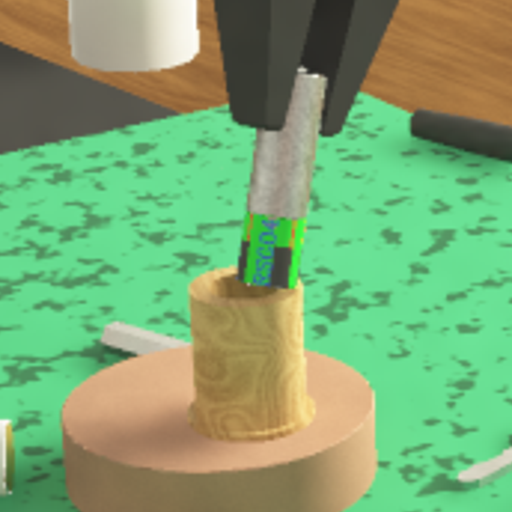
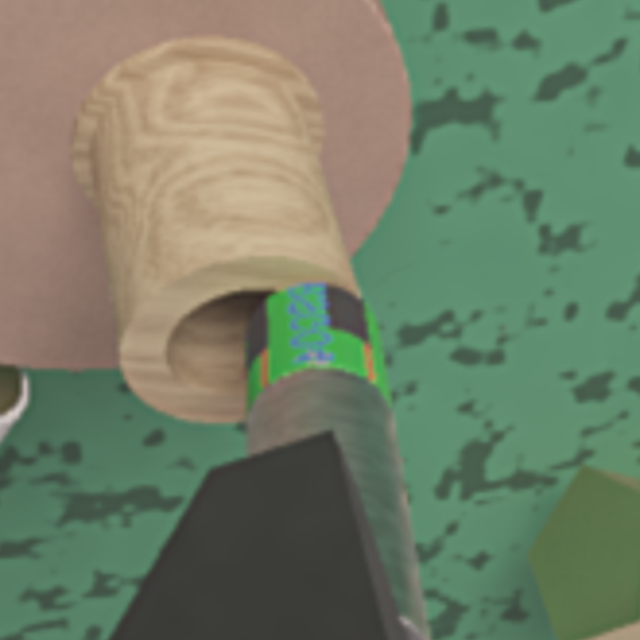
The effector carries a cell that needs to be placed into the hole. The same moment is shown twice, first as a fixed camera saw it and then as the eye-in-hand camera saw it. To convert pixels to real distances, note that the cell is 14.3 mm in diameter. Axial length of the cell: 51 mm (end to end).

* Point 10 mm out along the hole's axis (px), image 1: x=243, y=246
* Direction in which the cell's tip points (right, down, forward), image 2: [-0.09, -0.48, 0.87]
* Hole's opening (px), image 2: x=244, y=343
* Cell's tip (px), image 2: x=312, y=340

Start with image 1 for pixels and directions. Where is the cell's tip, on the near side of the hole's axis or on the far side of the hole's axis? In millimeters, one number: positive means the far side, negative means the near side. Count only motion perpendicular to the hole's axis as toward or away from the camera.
-5.1

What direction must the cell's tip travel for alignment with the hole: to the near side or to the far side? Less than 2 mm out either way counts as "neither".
Far side

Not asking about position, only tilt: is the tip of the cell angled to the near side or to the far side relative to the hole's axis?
Near side

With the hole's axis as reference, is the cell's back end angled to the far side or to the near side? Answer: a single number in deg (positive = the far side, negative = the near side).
16
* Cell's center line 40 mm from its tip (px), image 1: x=290, y=114
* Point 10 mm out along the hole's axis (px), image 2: x=261, y=416
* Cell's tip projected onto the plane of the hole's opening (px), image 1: x=266, y=293
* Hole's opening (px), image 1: x=245, y=286
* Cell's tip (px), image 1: x=266, y=284

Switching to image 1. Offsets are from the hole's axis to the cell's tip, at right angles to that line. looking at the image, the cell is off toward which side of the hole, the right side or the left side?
the right side

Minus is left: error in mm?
4.9 mm
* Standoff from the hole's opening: 2.3 mm
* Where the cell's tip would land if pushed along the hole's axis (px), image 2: x=308, y=324

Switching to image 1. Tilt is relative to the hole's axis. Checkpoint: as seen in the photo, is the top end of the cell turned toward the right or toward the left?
right
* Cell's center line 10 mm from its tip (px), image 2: x=317, y=392
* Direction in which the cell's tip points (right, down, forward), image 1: [-0.15, 0.99, 0.07]

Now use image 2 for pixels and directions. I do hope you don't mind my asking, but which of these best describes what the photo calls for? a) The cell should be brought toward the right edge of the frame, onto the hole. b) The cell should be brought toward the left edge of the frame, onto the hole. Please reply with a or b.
b
